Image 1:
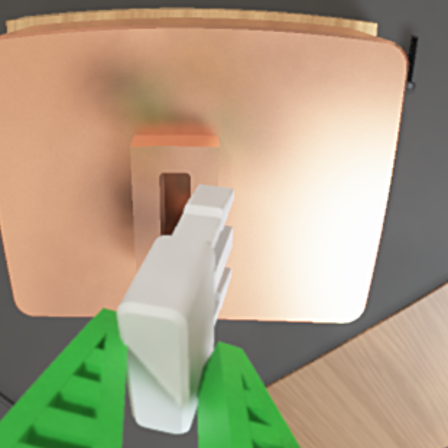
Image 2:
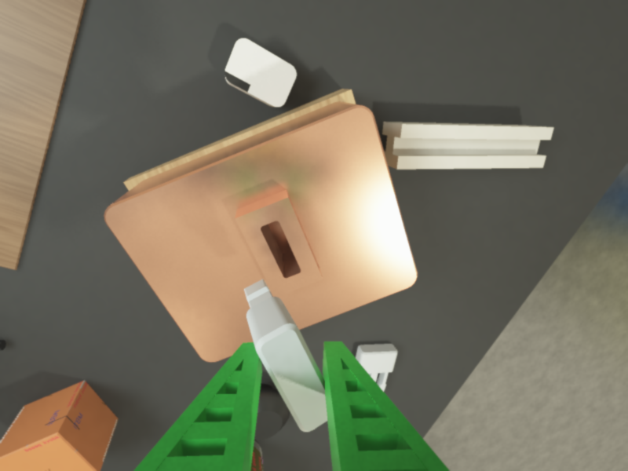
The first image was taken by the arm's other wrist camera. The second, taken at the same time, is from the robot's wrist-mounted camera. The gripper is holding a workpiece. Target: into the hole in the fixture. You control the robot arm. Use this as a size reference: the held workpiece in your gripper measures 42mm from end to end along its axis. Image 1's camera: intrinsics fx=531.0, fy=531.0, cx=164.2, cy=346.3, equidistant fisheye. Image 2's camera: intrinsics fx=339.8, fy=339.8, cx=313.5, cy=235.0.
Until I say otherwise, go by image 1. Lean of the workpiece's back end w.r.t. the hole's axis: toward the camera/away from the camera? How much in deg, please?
away, 7.6°
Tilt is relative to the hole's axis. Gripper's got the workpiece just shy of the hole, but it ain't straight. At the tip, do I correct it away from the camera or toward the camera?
Away
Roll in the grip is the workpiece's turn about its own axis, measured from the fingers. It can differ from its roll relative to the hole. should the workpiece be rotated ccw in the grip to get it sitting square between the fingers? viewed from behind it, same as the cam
no
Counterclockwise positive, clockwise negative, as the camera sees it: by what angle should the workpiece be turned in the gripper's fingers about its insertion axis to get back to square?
-24.9°
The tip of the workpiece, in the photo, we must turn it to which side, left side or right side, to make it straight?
left
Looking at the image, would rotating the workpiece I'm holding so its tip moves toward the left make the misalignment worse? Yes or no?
No
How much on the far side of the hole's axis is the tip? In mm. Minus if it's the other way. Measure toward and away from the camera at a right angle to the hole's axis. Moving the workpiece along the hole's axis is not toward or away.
-7.9
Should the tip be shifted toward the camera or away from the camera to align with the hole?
away
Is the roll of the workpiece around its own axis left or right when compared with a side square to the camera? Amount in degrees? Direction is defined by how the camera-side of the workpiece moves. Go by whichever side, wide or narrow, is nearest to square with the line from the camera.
left, 18.0°
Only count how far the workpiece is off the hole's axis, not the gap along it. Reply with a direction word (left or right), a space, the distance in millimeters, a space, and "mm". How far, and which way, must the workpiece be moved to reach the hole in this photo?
left 9.4 mm
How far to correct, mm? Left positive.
9.4 mm
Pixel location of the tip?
(215,232)
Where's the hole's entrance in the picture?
(175,218)
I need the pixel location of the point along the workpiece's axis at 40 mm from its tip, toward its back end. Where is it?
(157,371)
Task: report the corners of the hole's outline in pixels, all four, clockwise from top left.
(159,172), (190,172), (190,261), (160,260)
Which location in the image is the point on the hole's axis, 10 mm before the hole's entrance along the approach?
(173,235)
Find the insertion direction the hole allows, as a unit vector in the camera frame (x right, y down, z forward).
[0.05, -0.62, 0.78]
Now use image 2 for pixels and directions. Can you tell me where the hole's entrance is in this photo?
(281,250)
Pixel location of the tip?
(267,310)
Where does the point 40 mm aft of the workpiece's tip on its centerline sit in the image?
(298,378)
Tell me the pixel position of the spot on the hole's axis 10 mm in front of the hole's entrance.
(282,262)
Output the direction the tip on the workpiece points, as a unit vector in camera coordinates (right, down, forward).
[-0.30, -0.19, 0.93]
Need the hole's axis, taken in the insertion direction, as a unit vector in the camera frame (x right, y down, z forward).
[-0.13, -0.40, 0.91]
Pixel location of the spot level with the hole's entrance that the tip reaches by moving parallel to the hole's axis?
(267,275)
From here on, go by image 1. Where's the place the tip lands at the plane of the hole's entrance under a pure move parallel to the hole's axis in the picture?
(212,190)
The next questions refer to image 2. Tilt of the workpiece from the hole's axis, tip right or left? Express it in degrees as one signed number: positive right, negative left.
-10.5
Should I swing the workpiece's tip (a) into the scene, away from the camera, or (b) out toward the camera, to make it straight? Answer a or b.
b
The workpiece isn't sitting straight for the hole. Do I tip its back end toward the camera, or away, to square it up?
Away
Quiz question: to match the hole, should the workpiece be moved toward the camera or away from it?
Toward it
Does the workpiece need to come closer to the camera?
Yes.
